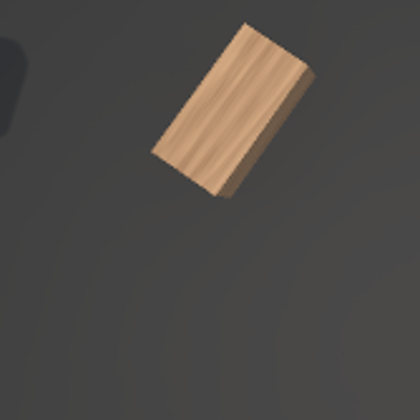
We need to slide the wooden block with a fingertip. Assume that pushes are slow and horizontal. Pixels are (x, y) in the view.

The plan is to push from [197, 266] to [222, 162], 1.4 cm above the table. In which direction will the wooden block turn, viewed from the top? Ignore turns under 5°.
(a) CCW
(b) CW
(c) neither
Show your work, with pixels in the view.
In the view, it goes mostly up.
The center of mass is at [237, 112].
The push's line passes through the center of mass.
Pushing up, through the center of mass, slides it with almost no turn.
Answer: c
